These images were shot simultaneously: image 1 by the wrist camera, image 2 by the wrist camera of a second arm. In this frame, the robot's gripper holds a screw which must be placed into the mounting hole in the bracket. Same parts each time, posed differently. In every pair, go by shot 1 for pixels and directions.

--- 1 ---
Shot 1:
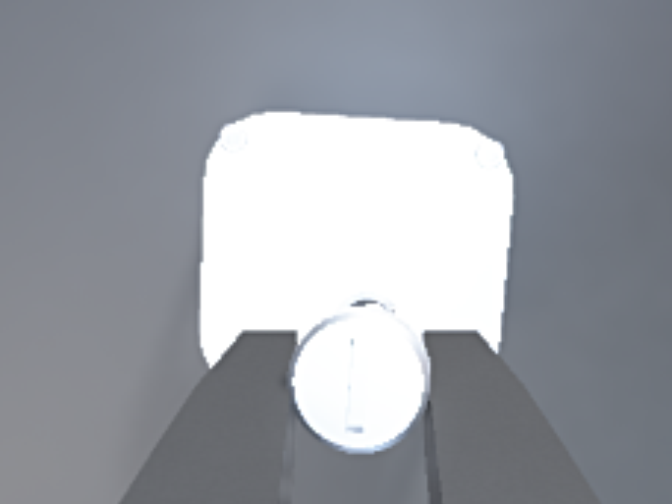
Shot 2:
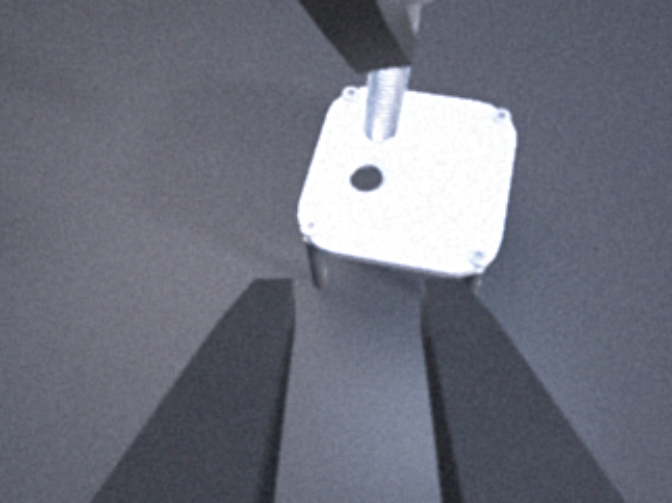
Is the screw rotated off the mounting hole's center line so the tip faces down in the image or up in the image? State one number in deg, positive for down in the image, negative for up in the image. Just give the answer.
5.8
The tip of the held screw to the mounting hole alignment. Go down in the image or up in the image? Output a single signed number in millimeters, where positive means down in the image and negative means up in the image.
4.7
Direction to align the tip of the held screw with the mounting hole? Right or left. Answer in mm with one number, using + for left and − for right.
2.1
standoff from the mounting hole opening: 23.5 mm

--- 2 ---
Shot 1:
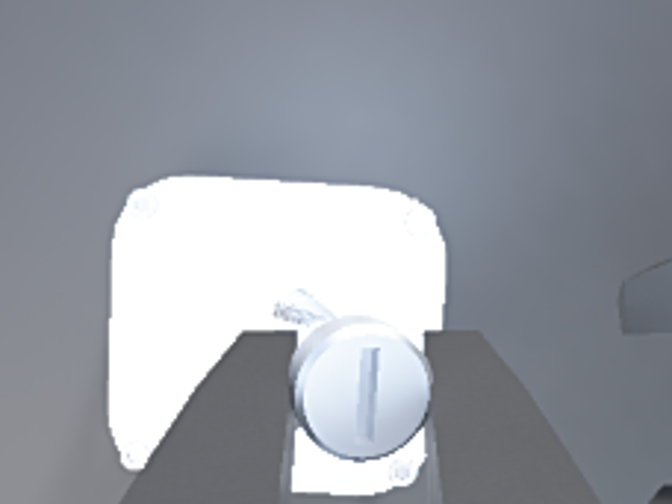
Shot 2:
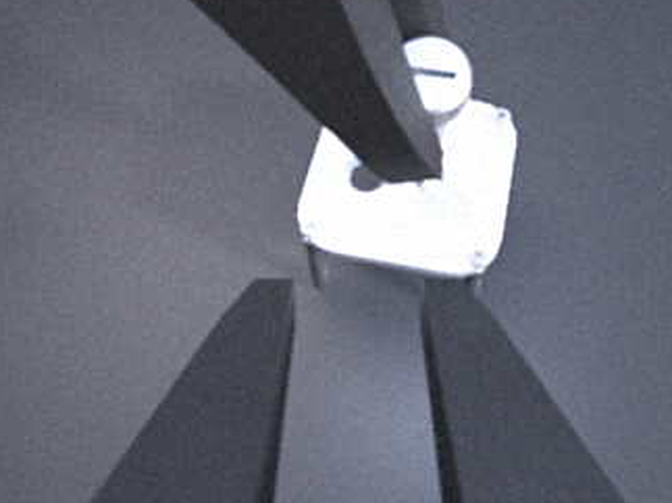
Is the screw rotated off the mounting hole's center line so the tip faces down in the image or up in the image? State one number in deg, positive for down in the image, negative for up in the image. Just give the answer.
-1.8
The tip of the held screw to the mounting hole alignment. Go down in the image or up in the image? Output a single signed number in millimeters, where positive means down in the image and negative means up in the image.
18.9
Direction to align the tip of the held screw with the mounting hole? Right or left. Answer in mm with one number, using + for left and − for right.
1.9
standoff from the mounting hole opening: 5.1 mm

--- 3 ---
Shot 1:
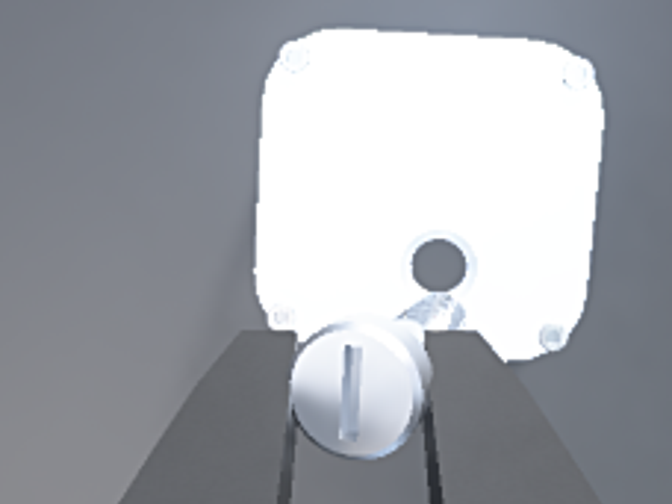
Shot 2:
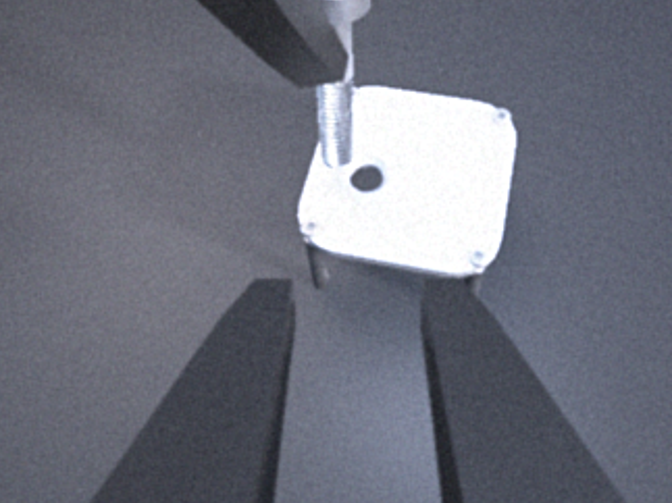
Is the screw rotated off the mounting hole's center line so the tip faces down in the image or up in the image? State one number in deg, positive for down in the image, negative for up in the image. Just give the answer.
-0.9
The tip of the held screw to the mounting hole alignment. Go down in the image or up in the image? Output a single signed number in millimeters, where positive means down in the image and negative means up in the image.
-8.3
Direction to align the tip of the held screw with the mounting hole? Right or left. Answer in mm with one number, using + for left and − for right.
0.3
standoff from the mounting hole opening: 6.1 mm

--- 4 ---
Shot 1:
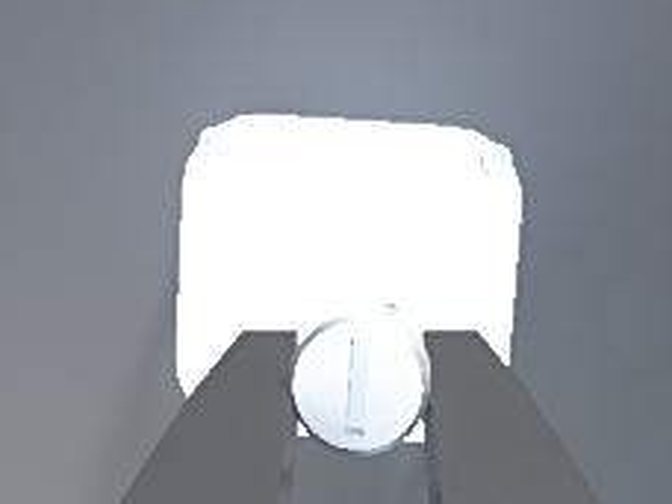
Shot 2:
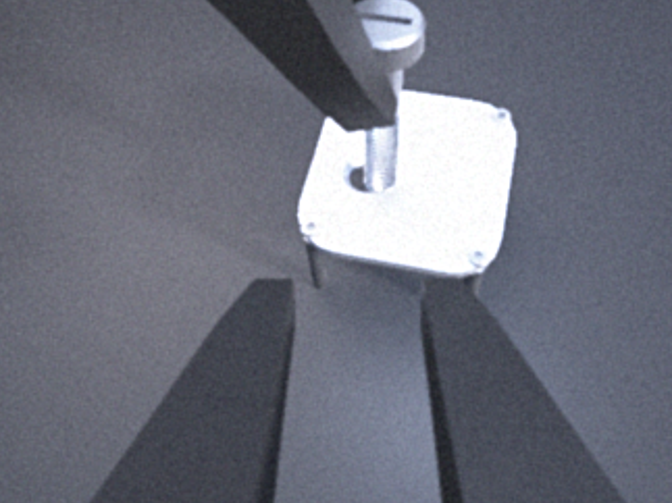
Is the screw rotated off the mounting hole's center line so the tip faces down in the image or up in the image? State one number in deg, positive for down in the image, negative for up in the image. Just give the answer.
0.3
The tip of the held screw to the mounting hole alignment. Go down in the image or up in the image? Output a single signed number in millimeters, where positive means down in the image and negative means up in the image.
5.0
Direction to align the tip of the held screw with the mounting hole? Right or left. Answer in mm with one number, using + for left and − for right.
3.8
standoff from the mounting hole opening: 2.5 mm

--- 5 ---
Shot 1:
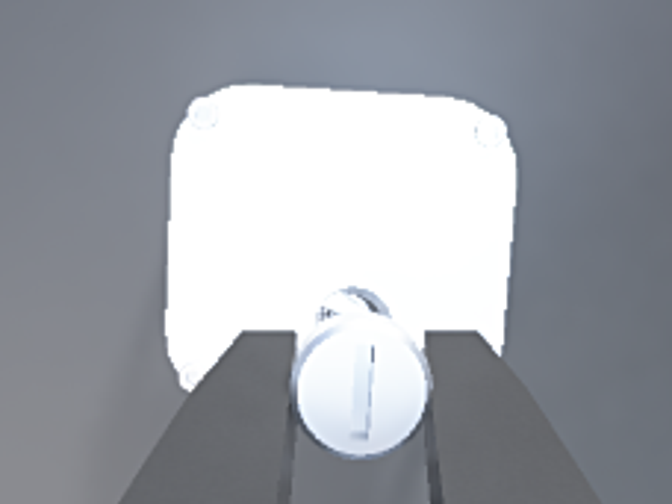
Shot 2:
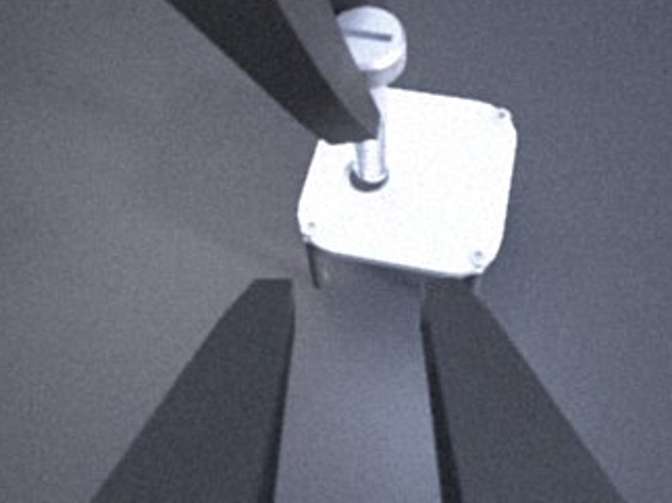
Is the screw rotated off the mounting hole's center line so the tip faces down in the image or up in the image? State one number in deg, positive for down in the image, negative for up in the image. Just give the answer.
-0.1
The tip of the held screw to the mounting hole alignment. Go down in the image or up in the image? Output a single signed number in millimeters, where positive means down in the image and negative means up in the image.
1.3
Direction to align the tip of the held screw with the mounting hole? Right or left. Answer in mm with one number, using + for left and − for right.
-1.8
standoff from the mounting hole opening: 0.4 mm
